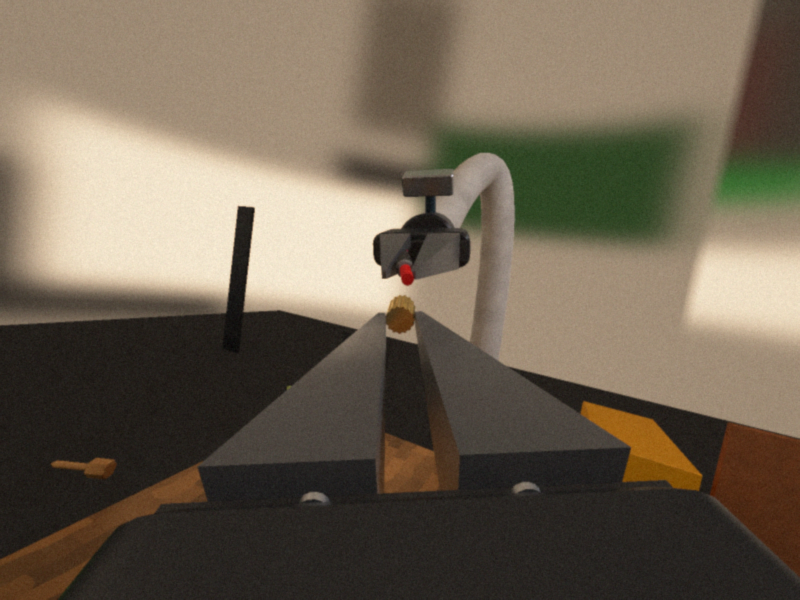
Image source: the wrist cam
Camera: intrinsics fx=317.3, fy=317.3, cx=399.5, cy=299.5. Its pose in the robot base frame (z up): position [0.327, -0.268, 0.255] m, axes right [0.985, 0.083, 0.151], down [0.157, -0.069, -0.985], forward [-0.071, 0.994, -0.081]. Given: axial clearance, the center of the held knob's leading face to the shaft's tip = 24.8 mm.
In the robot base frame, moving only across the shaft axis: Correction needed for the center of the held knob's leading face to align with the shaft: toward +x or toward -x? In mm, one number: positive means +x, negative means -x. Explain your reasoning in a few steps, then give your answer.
Move to the right ≈ 4.3 mm, along [0.98, 0.11, 0.16]
Move toward the bottom of the picture ≈ -9.7 mm, along [0.13, 0.22, -0.97]
x: 4.3 × 0.98 + -9.7 × 0.13 = 3.0 mm
=> +3.0

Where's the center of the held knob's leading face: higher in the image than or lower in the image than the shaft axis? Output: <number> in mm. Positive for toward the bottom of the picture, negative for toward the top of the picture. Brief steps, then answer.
Leading end at [401, 307], shaft at [407, 279]
Gap along the axis ≈ 24.8 mm
Pushed straight on, it lands at [400, 294]
Its miss has a component of 15.2 px toward the bottom of the picture
Scale that way ≈ 1.58 px/mm
Offset = 15.2 / 1.58 = 9.6 mm
=> +9.6

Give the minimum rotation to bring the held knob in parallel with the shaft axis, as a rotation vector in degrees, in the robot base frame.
[-3, -2, 5]

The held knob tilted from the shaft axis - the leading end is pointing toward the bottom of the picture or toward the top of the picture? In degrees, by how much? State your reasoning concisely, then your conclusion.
Leading end at [401, 307]
10 mm back along its center line: [400, 314]
If it were straight, that would be at [402, 313]
The difference has a component of 0.8 px toward the bottom of the picture
At about 1.84 px/mm, that's 0.8 / 1.84 = 0.4 mm
Its back end leans asin(0.4 / 10) = 2° that way, so its leading end points toward the top of the picture
=> up, 2 deg

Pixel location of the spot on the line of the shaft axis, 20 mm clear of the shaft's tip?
[409, 287]

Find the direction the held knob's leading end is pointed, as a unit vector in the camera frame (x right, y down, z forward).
[0.07, -0.33, 0.94]

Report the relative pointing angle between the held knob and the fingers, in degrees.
6 deg
